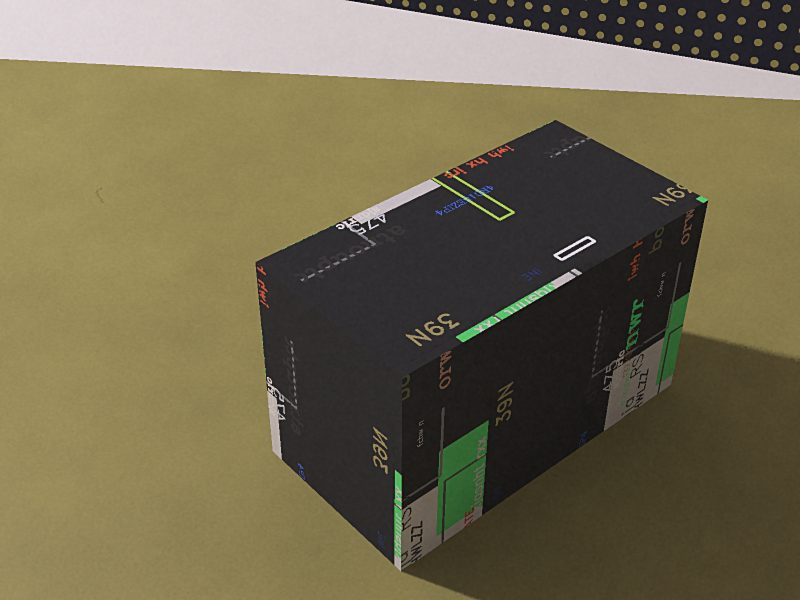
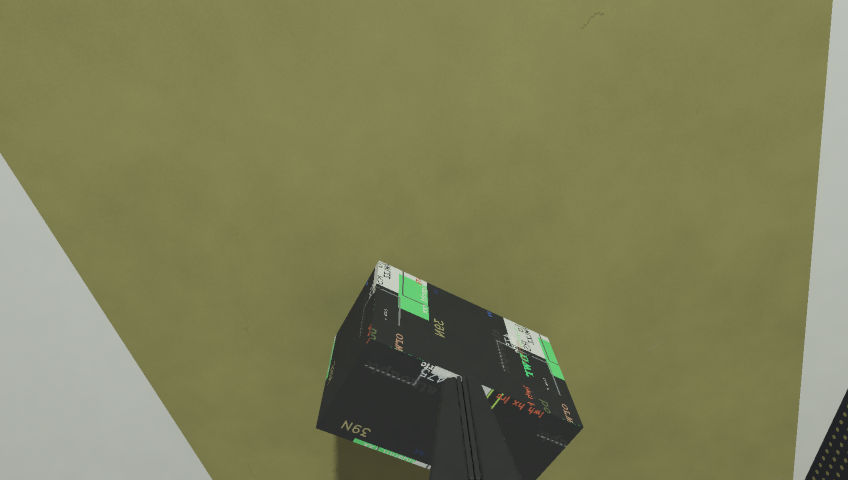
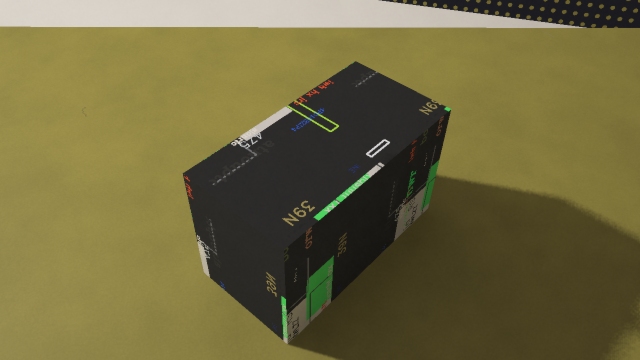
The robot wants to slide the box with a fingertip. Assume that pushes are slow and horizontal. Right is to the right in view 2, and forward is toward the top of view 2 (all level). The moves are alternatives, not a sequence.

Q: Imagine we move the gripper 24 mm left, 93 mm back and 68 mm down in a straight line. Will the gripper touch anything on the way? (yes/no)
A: yes

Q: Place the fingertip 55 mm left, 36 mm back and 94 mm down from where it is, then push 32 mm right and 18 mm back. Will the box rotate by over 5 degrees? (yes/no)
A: no

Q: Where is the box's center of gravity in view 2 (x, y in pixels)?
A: (446, 377)

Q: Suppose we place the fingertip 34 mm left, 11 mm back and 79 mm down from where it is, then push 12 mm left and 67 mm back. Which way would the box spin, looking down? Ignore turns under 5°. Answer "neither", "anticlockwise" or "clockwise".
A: anticlockwise

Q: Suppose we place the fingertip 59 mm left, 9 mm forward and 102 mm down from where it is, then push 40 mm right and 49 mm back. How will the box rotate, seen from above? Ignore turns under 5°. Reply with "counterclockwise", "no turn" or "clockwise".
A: no turn

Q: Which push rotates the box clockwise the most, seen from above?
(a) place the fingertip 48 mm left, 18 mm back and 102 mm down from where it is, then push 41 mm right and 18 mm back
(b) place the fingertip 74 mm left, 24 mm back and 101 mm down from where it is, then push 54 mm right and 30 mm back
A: (a)

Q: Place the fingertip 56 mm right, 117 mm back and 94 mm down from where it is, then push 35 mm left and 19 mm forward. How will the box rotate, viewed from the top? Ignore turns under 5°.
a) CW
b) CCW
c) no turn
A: a

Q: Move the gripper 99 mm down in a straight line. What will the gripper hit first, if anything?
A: Nothing

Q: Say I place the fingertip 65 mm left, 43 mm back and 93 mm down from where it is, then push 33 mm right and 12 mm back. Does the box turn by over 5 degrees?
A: No

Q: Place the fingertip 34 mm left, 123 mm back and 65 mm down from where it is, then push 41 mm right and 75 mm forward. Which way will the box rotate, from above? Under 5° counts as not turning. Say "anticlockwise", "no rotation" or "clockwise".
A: clockwise
